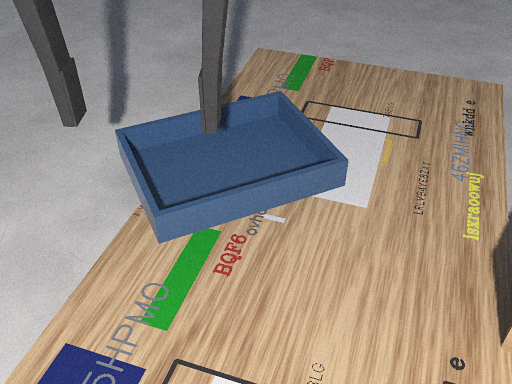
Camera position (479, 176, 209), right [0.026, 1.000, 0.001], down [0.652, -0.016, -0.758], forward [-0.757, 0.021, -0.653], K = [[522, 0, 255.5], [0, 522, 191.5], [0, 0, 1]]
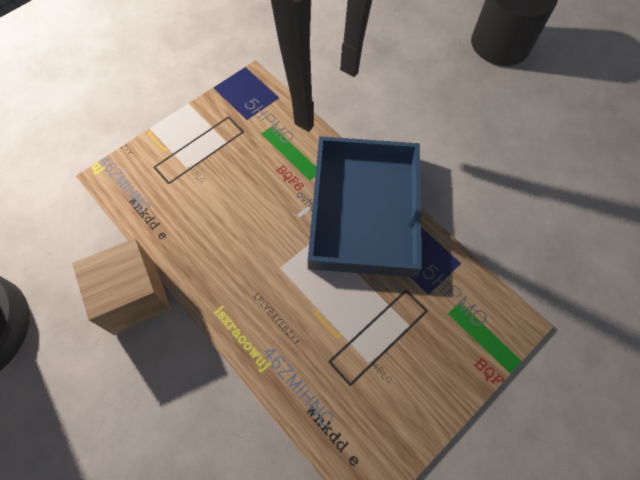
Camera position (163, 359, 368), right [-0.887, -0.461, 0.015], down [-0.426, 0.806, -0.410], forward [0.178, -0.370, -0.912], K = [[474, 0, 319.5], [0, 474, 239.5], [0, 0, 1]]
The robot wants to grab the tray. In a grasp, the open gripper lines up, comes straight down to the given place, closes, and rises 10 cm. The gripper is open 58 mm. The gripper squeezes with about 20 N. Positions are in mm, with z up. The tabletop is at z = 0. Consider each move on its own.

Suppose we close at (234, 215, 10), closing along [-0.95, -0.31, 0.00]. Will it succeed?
Yes.

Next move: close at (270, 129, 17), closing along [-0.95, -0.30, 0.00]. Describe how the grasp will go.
A finger hits the tray on the way in.

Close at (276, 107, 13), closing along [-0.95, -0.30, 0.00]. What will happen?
The fingers miss it, and close on air.

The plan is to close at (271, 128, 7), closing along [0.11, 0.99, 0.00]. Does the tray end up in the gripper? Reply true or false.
false

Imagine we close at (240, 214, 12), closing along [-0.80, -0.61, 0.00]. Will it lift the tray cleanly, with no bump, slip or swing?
Yes

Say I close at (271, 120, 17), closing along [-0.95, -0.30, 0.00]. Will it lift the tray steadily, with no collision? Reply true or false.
false
